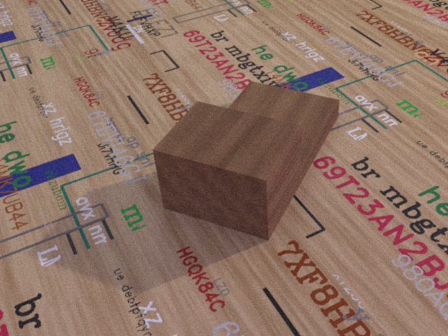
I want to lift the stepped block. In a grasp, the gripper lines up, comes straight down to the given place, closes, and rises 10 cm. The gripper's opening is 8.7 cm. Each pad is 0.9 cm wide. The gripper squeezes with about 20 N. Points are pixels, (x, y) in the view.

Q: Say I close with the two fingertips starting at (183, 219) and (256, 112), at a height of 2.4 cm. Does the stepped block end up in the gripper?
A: Yes.
